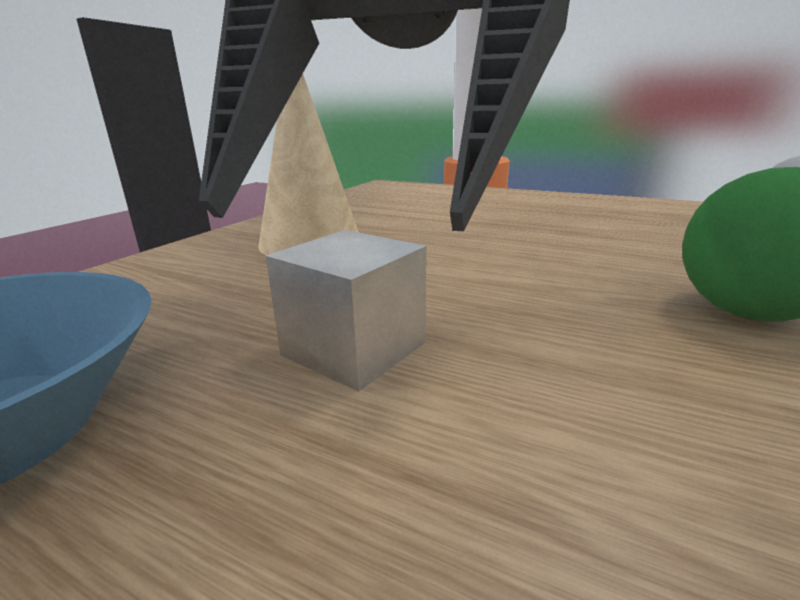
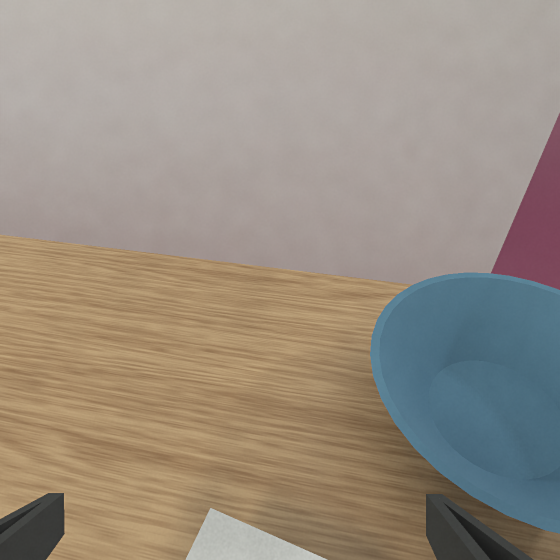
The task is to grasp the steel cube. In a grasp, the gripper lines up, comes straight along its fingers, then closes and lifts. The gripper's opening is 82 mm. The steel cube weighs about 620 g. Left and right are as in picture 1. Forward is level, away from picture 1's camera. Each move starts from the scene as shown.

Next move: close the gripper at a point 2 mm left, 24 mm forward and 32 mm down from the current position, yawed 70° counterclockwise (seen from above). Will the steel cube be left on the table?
No.

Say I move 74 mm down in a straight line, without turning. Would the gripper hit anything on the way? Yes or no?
Yes

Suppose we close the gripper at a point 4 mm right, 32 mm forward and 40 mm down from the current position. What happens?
It's held firmly, and lifts cleanly.
